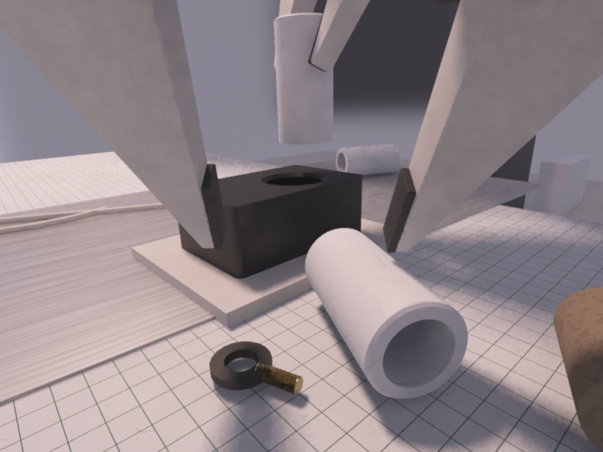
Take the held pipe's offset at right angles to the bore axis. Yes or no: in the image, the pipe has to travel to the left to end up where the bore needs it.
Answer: Yes

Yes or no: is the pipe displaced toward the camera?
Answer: No
